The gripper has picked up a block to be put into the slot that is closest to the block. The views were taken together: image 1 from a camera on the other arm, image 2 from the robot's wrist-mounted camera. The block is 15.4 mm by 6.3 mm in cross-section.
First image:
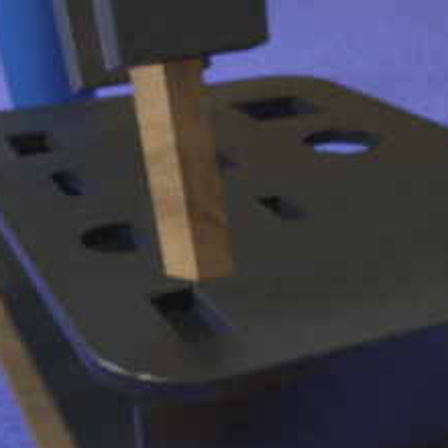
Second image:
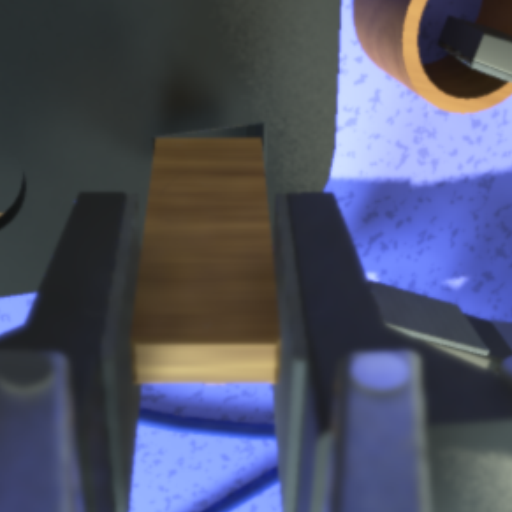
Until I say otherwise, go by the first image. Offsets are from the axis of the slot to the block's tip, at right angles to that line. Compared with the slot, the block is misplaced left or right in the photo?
Right
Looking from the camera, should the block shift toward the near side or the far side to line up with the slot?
Near side
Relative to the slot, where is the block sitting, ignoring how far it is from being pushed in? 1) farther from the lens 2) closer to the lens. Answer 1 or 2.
1
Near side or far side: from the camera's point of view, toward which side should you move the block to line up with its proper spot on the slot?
Near side
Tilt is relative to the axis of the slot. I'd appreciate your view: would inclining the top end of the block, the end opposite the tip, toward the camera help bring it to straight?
Yes
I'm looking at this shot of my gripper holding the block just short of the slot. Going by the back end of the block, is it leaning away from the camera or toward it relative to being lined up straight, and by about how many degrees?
Away from the camera, 17°
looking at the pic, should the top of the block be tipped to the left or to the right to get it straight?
right
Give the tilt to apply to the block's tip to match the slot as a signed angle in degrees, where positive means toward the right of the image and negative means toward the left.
-8°
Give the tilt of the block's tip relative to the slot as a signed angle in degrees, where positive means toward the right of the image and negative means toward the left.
+8°
